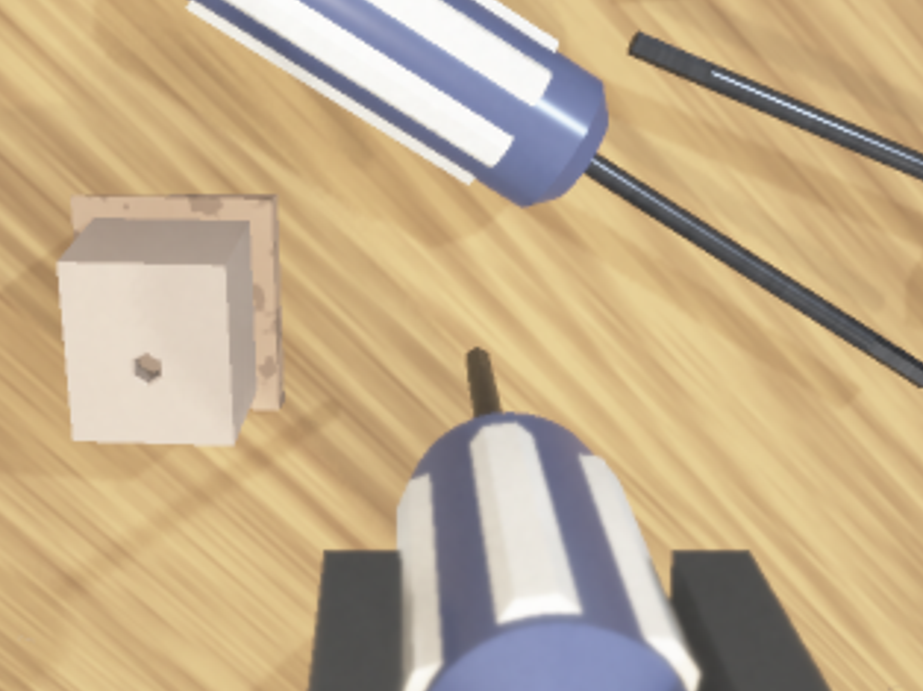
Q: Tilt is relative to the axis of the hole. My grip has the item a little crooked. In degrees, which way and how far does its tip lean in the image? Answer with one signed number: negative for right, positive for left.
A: 2°
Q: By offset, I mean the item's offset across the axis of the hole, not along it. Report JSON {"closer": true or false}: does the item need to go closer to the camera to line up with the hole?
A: {"closer": false}
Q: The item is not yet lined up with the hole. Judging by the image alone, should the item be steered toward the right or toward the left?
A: Toward the left
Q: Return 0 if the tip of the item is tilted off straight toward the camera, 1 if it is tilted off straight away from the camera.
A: 1
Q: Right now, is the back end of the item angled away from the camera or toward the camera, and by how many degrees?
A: Toward the camera, 9 degrees
